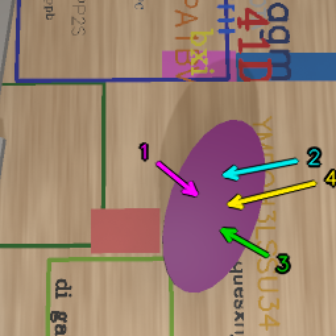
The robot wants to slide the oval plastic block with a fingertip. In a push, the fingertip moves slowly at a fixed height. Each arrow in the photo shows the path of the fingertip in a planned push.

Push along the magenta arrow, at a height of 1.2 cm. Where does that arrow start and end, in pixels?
From (158, 163) to (195, 193)

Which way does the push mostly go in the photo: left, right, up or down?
right

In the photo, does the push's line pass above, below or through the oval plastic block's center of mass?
Through it

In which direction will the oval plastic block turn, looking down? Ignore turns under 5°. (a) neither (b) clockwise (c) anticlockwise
a
